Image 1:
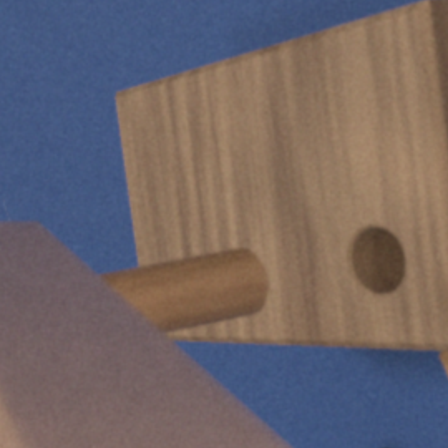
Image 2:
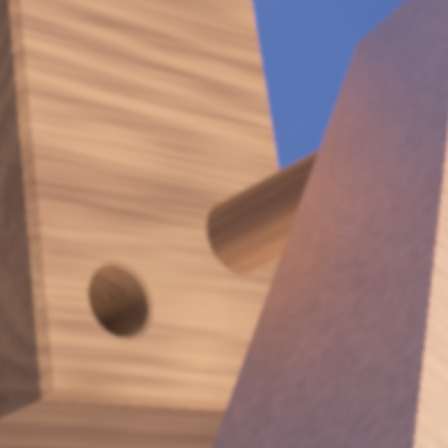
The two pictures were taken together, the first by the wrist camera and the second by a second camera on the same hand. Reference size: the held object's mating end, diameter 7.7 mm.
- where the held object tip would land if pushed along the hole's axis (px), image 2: x=123, y=294

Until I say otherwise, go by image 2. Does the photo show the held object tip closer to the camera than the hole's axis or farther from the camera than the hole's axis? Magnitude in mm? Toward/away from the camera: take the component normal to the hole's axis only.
1 mm farther

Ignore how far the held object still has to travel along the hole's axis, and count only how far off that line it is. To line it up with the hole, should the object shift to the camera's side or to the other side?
the camera's side
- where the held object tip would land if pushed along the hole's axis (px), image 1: x=370, y=257
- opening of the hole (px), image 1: x=375, y=261
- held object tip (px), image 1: x=243, y=281
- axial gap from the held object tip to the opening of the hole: 18 mm
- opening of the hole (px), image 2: x=120, y=300
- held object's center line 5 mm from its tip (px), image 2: x=270, y=220
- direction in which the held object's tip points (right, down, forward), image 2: [-0.65, 0.40, 0.65]
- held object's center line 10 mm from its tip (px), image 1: x=169, y=296
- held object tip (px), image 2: x=236, y=237
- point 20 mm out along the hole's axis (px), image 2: x=246, y=236
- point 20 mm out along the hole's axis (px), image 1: x=234, y=287

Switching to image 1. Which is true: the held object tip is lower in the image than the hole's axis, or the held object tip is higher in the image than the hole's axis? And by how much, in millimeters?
1 mm higher

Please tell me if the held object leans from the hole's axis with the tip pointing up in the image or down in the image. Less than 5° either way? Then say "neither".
neither

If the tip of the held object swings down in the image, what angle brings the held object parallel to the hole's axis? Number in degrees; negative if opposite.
1
